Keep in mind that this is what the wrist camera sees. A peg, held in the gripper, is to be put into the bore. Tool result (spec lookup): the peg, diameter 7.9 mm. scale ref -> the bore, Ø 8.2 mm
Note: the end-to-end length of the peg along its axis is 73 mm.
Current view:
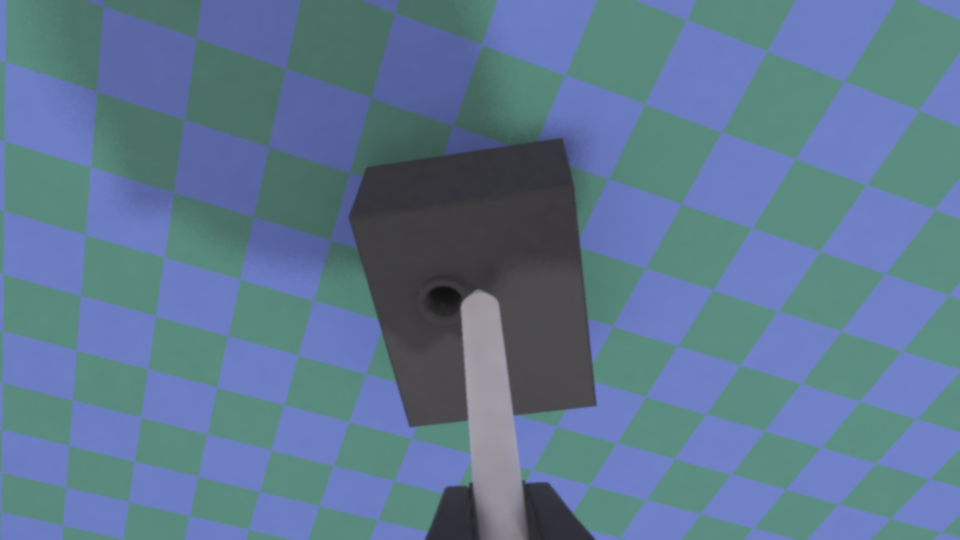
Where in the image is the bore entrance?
(443, 302)

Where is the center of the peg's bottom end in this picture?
(478, 293)

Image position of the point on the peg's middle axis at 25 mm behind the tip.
(486, 378)

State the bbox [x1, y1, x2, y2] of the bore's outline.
[425, 287, 462, 317]

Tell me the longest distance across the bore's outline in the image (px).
37

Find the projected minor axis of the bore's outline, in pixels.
30

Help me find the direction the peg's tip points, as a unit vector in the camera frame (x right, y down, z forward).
[-0.06, -0.61, 0.79]

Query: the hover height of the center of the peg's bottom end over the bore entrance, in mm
2

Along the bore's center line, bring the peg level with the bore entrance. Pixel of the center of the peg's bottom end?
(478, 287)

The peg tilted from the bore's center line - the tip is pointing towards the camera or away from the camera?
Towards

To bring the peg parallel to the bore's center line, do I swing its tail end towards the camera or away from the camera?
Towards

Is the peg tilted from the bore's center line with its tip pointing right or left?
Left

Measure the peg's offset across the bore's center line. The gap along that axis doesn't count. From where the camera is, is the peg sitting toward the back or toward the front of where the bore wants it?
front

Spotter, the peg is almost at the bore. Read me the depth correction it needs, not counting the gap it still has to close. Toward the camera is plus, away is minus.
-4 mm
